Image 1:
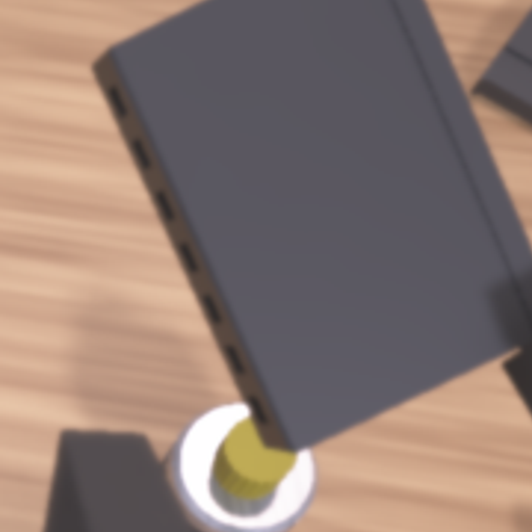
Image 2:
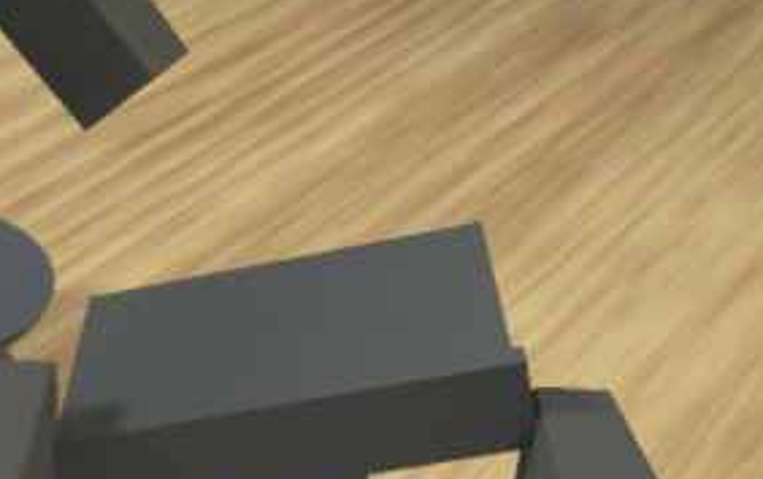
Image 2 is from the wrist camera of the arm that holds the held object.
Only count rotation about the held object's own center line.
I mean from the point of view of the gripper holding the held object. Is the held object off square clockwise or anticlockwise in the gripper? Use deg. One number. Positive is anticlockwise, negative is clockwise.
+16
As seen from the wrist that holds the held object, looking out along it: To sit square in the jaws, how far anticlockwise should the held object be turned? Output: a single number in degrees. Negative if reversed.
-16
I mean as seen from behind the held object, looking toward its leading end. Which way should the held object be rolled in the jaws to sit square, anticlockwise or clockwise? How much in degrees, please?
clockwise, 16°
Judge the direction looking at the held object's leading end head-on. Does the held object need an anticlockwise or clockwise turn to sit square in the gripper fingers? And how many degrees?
anticlockwise, 16°
